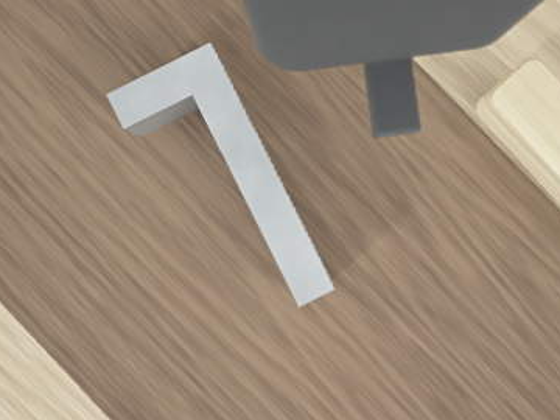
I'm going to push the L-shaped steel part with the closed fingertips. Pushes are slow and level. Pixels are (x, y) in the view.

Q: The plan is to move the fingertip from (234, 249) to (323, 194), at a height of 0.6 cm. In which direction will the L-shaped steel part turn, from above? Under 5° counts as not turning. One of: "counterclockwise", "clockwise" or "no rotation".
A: counterclockwise

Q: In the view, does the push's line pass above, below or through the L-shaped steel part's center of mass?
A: Below it

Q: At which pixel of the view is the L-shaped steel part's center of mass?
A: (235, 159)
